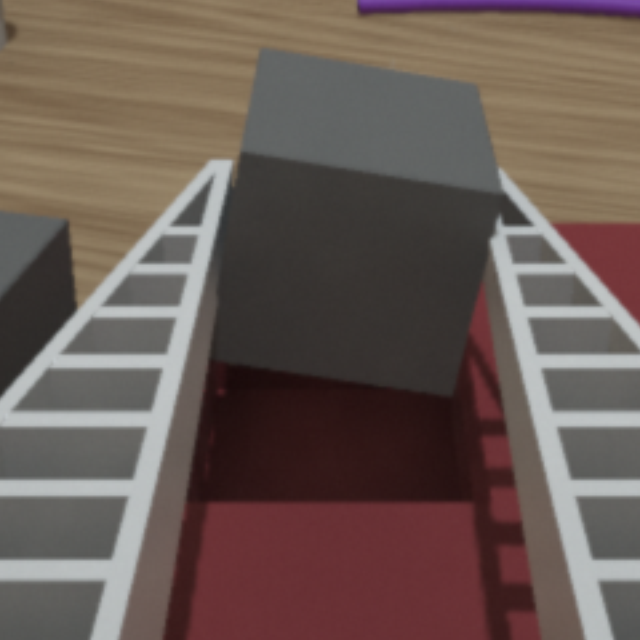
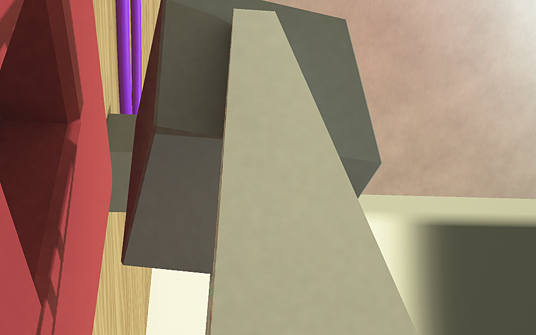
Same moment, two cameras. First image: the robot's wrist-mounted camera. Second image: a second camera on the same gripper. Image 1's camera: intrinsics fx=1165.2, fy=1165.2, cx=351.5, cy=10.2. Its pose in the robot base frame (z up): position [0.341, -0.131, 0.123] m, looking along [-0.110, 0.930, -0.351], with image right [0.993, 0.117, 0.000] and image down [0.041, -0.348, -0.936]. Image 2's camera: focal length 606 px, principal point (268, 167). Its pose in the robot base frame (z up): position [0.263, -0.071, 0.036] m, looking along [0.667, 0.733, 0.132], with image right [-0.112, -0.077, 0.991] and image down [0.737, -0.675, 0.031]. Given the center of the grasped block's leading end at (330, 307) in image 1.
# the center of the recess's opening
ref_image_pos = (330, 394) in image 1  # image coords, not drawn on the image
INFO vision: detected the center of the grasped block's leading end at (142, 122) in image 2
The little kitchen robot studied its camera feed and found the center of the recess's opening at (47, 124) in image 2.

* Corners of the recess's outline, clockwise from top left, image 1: (214, 316), (451, 316), (474, 491), (182, 491)
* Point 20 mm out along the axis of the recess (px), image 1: (330, 272)
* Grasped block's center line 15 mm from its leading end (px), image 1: (350, 212)
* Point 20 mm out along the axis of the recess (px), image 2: (183, 129)
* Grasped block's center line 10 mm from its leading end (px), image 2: (206, 133)
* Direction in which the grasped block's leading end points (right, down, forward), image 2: [-0.95, -0.15, -0.27]
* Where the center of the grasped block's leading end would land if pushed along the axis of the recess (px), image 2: (48, 119)
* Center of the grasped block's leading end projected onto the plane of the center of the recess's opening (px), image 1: (331, 389)
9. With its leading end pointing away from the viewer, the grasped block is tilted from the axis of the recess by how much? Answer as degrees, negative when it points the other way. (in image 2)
-7.6
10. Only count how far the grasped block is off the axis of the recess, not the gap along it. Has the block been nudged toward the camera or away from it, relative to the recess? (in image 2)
Away from it
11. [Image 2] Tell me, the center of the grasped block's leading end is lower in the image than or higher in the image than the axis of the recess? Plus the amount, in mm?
0.8 mm higher
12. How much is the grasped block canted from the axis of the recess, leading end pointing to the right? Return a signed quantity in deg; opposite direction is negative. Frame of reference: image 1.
-10.4
